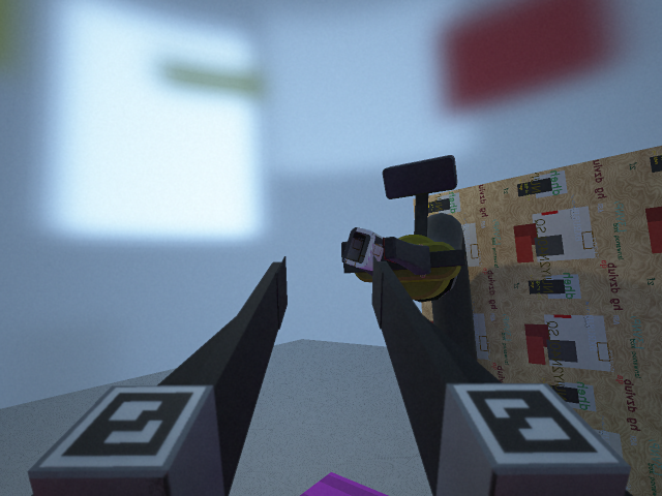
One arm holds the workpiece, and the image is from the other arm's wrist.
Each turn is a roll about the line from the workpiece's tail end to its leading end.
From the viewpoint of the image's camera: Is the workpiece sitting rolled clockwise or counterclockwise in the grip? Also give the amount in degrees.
21° clockwise
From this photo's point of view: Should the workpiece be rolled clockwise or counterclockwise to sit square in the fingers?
Counterclockwise
